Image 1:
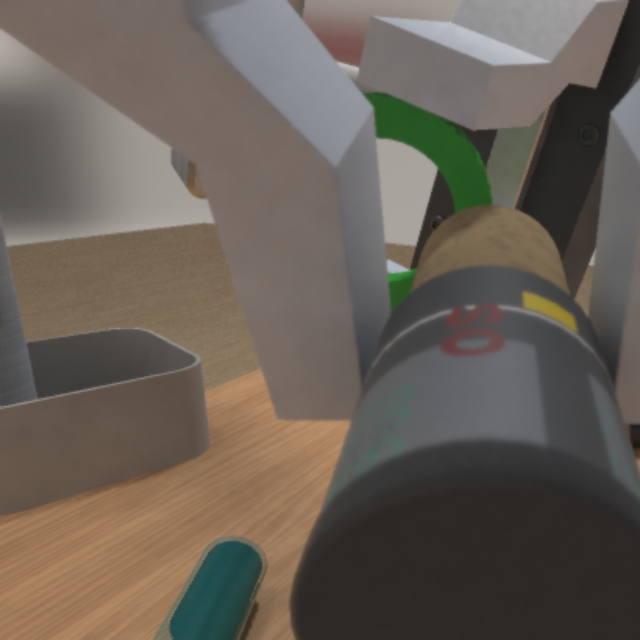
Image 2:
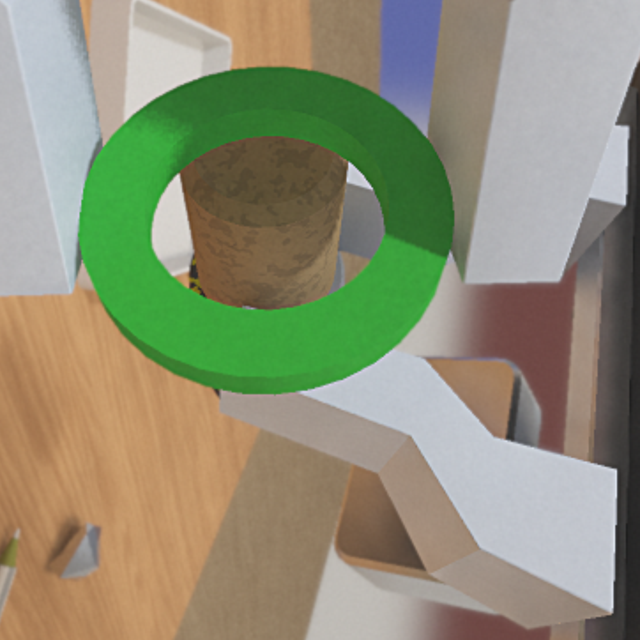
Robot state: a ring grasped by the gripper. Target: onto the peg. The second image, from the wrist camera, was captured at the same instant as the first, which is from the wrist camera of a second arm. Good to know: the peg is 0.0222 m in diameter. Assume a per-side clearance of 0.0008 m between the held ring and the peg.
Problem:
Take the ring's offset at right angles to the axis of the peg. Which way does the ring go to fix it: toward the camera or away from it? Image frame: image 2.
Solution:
Away from the camera, 18.9 mm.
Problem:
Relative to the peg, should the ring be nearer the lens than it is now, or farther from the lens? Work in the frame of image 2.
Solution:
Farther
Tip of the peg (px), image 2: [263, 146]
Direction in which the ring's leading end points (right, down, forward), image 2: [0.00, 0.54, 0.84]
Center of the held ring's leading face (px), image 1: [383, 213]
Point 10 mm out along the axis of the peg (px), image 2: [261, 91]
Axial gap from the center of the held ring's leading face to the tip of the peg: 10.3 mm
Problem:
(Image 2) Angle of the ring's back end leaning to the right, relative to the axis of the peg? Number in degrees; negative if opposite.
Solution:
-1.1
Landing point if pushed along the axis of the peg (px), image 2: [269, 275]
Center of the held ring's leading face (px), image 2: [268, 225]
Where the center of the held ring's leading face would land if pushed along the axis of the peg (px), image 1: [373, 232]
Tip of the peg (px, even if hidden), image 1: [490, 271]
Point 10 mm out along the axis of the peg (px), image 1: [490, 251]
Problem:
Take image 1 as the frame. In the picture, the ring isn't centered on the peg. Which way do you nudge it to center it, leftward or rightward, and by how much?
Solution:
Rightward, 18.8 mm
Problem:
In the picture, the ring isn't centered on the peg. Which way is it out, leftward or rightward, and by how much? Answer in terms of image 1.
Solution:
Leftward, 18.8 mm
